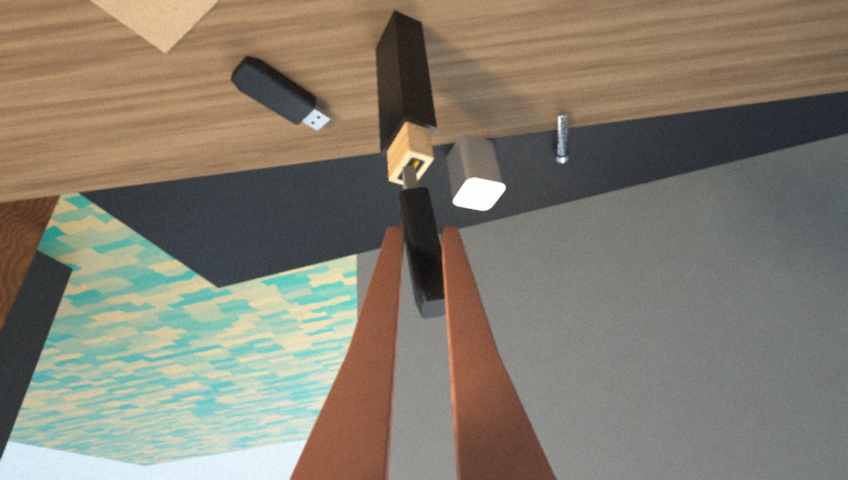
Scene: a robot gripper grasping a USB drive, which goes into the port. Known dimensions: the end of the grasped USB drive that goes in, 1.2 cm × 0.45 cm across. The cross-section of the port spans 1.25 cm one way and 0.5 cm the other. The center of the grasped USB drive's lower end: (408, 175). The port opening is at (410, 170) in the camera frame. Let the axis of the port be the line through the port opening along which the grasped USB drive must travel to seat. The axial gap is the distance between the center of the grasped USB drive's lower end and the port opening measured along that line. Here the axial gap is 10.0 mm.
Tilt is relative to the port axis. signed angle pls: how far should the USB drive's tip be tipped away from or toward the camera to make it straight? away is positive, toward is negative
+4°

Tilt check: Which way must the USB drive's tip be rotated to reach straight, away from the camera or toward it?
The tip must be rotated 4° away from the camera.

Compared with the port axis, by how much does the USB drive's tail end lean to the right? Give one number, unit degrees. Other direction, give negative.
+5

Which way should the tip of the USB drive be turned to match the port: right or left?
Right

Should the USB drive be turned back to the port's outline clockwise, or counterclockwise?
clockwise

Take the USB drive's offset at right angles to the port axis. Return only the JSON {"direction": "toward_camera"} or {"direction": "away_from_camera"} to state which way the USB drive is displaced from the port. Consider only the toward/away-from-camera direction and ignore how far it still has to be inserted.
{"direction": "toward_camera"}
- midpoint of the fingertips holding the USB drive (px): (422, 230)
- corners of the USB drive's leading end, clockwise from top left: (402, 166), (414, 164), (414, 184), (402, 186)
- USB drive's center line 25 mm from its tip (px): (419, 233)
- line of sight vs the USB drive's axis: 53°
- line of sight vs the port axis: 48°
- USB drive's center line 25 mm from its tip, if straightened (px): (413, 231)
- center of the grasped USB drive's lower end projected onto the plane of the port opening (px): (406, 155)
